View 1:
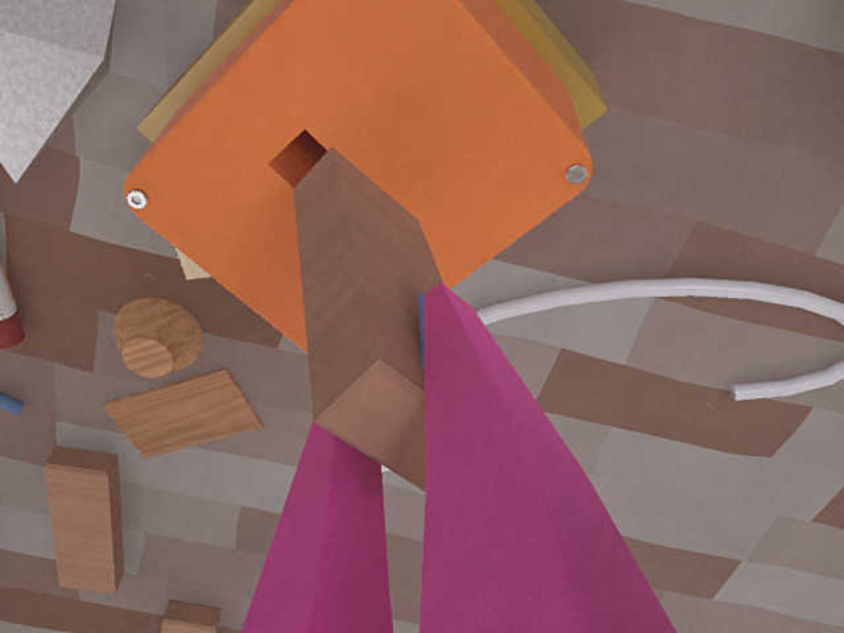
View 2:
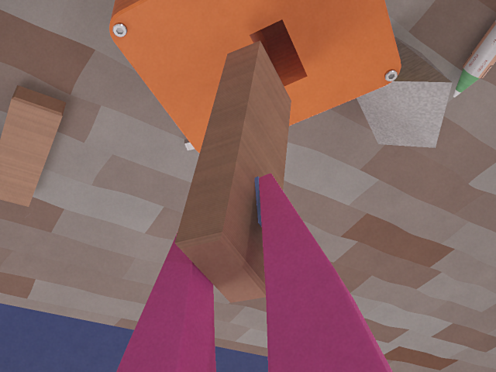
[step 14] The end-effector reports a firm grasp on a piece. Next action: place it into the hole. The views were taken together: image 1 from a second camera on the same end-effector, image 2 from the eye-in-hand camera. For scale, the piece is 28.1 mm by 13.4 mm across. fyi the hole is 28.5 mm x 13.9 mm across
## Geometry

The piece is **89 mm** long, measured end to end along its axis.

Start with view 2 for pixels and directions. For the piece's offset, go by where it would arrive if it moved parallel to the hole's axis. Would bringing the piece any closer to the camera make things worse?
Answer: Yes
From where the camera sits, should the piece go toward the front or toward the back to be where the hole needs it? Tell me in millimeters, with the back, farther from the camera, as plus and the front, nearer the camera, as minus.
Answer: +2.5 mm
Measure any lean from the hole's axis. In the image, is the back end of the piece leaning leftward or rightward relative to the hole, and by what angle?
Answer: Leftward, 11.9°
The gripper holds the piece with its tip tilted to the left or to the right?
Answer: The tip is tilted to the right.
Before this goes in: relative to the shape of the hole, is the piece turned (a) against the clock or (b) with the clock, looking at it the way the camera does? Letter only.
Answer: a
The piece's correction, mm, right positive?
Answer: 8.9 mm
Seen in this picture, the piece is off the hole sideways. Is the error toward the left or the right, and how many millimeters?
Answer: Toward the left, 8.9 mm
